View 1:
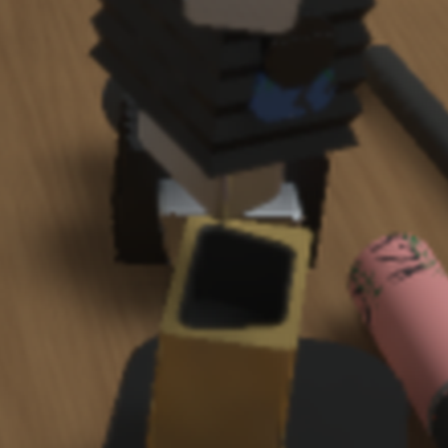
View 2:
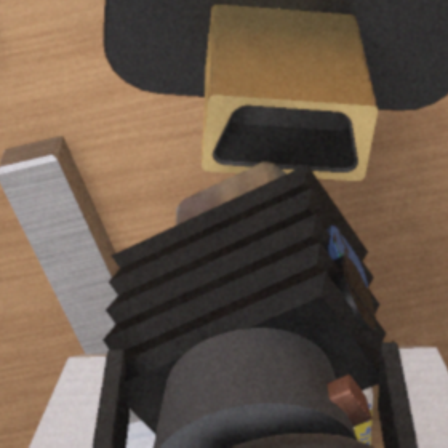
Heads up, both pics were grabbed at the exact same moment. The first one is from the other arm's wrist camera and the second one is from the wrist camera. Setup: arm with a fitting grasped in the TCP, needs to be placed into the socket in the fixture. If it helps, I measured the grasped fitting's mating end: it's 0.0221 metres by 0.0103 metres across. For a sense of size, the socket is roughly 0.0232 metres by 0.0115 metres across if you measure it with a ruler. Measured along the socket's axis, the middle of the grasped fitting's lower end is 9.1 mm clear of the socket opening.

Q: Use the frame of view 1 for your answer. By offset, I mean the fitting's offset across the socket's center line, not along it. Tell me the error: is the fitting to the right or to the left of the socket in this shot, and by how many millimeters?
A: To the left, 5 millimeters

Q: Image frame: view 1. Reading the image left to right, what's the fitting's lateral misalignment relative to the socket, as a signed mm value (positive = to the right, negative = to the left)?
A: -5 mm

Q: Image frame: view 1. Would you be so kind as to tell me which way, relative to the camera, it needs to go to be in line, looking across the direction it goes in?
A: Toward the camera

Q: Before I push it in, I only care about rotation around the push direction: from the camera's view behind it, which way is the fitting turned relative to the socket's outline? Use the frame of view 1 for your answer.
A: Counterclockwise

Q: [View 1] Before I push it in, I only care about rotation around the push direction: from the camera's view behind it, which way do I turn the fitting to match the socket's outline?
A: Clockwise

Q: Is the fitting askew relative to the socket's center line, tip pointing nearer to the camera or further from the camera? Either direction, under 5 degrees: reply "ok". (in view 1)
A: ok

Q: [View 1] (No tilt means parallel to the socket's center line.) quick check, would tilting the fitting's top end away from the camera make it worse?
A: no
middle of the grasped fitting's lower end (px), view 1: (212,172)
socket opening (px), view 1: (239,278)
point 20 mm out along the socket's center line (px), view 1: (259,125)
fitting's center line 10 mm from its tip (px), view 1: (220,98)
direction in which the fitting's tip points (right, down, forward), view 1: [-0.12, 0.95, 0.30]
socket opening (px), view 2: (288,139)
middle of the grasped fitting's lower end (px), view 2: (237,201)
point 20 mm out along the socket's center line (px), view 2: (296,233)
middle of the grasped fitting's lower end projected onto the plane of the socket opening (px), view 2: (237,160)
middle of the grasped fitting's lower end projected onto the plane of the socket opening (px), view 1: (204,239)
